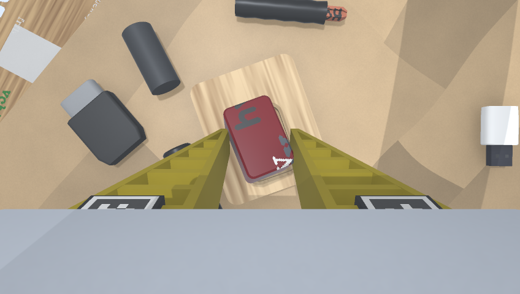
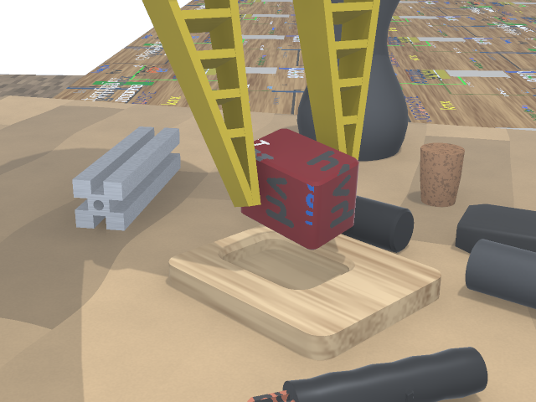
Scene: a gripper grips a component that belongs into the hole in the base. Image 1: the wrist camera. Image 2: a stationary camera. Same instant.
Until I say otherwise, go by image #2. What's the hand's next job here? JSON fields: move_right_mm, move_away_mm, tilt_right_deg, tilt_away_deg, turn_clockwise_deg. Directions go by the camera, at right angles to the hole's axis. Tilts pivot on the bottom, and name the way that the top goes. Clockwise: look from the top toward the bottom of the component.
{"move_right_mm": -3.5, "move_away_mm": -3.9, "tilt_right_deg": -1, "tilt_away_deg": 12, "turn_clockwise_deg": 2}
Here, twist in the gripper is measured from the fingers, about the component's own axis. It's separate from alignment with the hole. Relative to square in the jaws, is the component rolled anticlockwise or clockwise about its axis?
Anticlockwise
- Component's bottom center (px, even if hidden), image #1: [255, 146]
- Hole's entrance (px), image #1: [264, 143]
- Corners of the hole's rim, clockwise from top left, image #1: [229, 119], [276, 102], [299, 168], [252, 184]
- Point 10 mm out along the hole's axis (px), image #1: [264, 143]
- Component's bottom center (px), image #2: [296, 219]
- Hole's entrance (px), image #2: [285, 258]
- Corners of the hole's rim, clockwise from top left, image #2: [216, 253], [273, 231], [356, 264], [298, 290]
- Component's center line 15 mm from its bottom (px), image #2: [297, 180]
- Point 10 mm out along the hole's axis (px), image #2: [285, 231]
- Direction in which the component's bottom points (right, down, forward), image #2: [-0.01, 0.85, 0.52]
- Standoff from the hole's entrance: 0.013 m
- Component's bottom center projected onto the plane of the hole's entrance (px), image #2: [295, 254]
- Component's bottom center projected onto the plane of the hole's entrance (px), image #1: [255, 146]
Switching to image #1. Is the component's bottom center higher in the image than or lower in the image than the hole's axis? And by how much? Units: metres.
Lower, 0.002 m
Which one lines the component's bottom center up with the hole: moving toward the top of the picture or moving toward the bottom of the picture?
Up
